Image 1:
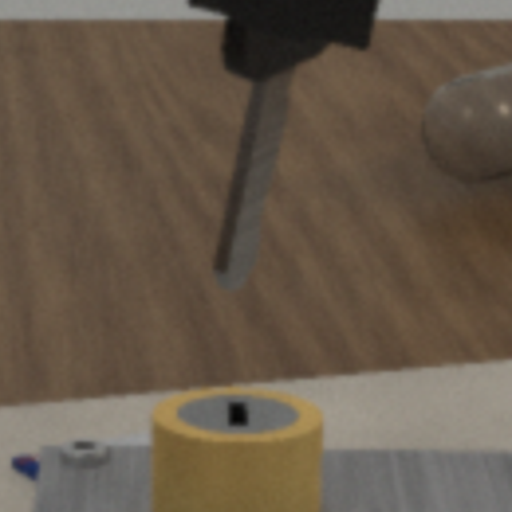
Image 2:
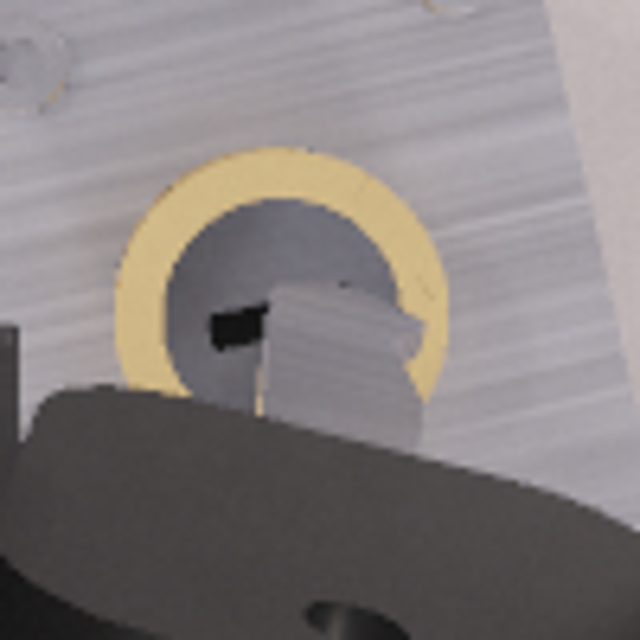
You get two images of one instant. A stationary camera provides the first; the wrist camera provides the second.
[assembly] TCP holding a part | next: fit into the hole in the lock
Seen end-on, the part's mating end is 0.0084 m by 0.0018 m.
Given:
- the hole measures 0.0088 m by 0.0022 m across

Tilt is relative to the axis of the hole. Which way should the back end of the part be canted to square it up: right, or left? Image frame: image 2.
It should be canted right.

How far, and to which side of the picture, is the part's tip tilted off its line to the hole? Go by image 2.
4° to the right

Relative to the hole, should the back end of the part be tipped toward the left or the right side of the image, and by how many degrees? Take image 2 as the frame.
Toward the right side, 4 degrees

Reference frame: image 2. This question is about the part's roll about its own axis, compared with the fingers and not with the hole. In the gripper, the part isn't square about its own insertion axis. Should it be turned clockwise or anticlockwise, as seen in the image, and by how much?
anticlockwise, 15°

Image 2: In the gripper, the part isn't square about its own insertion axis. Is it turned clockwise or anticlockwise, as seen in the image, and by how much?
clockwise, 15°

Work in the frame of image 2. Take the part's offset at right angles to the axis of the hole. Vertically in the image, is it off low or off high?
High

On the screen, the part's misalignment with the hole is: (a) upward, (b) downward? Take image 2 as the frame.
(a) upward

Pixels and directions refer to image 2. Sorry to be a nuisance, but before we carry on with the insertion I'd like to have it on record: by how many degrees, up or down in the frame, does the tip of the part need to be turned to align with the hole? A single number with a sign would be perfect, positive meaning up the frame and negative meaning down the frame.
-11°

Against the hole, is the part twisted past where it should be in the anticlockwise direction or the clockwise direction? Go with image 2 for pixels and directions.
clockwise

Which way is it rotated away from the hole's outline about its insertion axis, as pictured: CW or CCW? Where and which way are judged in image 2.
CW

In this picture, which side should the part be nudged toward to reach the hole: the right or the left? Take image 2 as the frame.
It should be nudged toward the left.

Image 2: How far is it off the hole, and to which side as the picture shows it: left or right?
2.8 mm to the right
